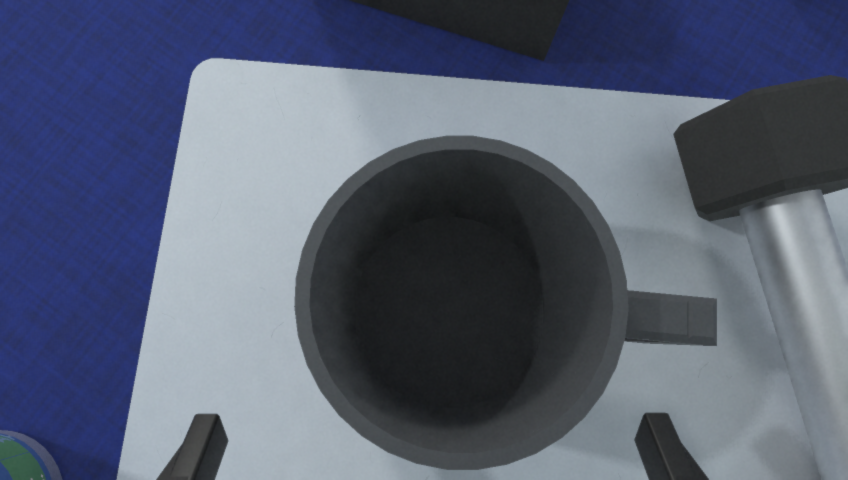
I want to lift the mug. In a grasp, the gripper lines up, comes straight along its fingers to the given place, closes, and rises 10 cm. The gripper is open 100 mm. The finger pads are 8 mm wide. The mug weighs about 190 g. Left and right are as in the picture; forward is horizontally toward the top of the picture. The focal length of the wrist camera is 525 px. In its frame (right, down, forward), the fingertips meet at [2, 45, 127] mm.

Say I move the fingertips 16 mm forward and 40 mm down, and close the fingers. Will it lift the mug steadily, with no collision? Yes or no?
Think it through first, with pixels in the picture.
Open fingertips: [273, 354] and [584, 353]
Their height above the table: 26 mm
Way in: clear.
The fingers overlap it by 36 mm from their tips.
Width at the pads: 70 mm
Once gripped, the pads press on it about 20° from head-on.
Weight: about 190 g
Center of mass: [471, 306]
The pads can hold that.
Answer: Yes

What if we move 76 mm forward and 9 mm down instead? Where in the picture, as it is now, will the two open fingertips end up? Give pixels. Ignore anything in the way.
[254, 143] and [606, 141]
